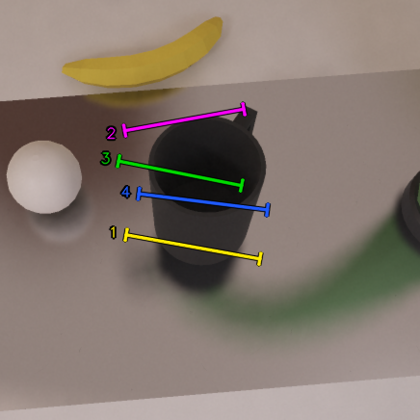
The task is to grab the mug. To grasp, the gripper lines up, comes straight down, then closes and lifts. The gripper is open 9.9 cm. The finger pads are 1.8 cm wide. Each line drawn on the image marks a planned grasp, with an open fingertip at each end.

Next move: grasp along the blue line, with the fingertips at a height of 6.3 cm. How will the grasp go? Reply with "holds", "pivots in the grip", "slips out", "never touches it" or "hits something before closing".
holds
